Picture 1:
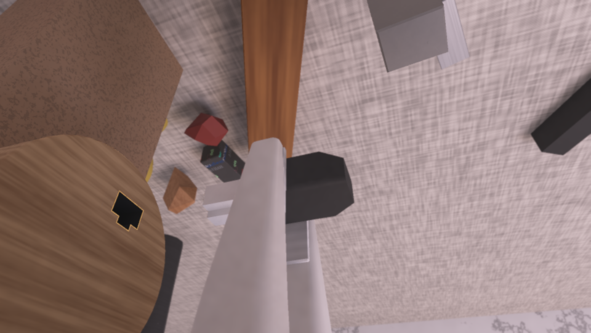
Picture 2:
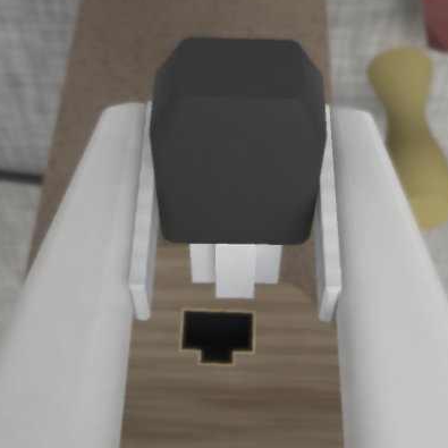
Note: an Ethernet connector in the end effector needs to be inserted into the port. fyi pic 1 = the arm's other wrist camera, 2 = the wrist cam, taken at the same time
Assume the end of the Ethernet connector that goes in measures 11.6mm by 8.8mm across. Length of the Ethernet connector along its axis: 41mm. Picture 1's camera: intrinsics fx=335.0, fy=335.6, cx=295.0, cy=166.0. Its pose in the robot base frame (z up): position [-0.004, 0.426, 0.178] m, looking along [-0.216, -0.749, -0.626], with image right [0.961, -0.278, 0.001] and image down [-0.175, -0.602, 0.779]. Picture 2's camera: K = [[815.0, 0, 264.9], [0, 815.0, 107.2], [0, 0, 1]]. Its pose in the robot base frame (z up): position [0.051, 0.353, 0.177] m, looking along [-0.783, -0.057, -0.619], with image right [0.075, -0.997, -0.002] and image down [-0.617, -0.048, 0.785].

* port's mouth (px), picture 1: (128, 210)
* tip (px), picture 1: (213, 205)
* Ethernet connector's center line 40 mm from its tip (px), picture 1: (343, 181)
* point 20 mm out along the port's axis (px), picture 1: (183, 201)
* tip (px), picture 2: (235, 261)
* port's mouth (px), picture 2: (217, 330)
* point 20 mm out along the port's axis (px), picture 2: (221, 277)
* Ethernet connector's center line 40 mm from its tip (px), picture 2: (239, 76)
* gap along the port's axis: 29.7 mm
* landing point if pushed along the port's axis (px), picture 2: (227, 344)
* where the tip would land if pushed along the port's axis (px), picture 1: (129, 219)
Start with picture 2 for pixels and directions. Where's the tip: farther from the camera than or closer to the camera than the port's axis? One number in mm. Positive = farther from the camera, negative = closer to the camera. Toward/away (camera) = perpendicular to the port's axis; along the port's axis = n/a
-2.3
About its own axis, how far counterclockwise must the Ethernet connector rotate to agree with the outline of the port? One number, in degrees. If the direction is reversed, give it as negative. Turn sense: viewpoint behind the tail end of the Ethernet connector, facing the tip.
0
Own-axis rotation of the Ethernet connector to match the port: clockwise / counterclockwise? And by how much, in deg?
0°
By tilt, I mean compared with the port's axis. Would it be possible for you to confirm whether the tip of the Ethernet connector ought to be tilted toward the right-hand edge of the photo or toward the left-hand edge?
It ought to be tilted toward the left-hand edge.
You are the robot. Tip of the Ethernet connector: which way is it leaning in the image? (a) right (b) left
a
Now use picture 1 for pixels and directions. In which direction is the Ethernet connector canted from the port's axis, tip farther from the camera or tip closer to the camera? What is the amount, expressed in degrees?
farther, 2°
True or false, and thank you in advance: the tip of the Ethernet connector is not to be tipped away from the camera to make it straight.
True
